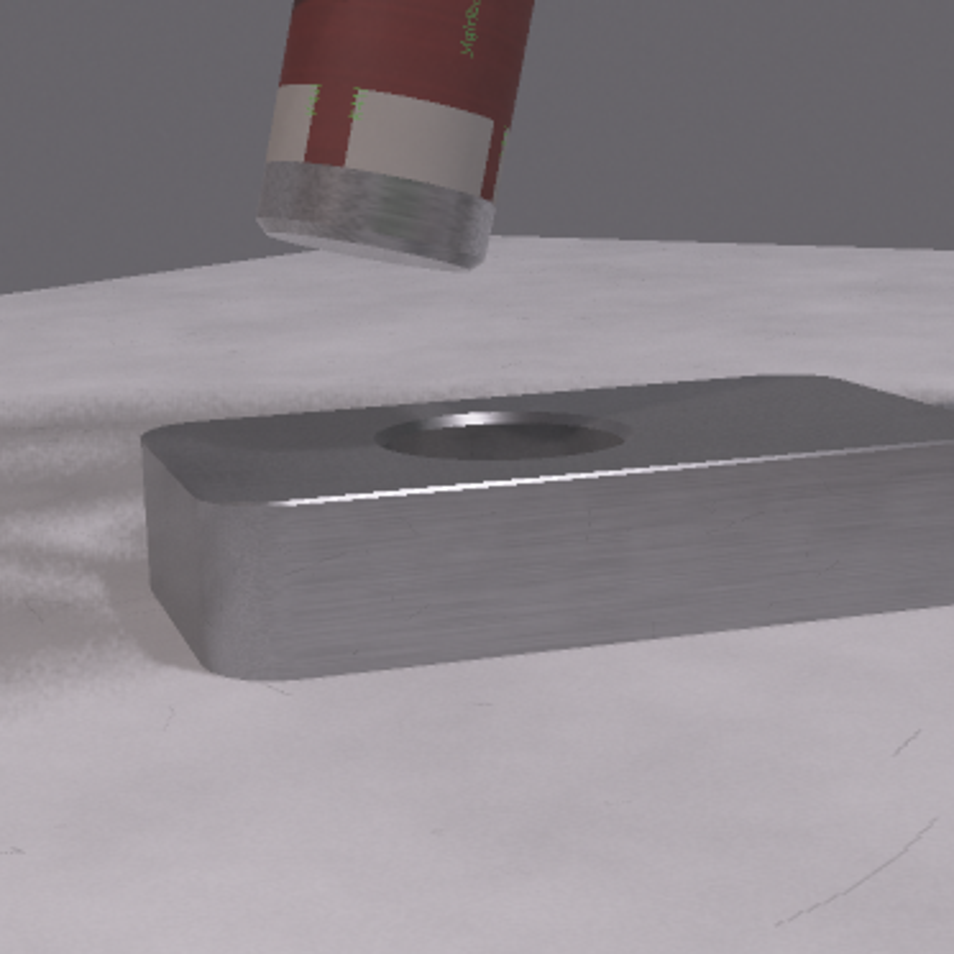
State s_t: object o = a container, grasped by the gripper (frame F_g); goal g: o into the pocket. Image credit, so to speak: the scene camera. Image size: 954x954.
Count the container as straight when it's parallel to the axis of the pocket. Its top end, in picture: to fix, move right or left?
left
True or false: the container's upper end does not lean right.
false
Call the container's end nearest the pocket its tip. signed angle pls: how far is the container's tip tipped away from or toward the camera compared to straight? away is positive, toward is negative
-9°
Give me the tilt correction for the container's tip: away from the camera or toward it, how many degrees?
Away from the camera, 9°
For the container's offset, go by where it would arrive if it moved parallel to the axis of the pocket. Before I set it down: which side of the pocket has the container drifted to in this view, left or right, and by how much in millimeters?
Left, 21.7 millimeters
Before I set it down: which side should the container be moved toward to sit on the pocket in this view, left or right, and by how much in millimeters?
Right, 21.7 millimeters
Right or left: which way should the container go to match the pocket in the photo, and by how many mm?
Right, 21.7 mm
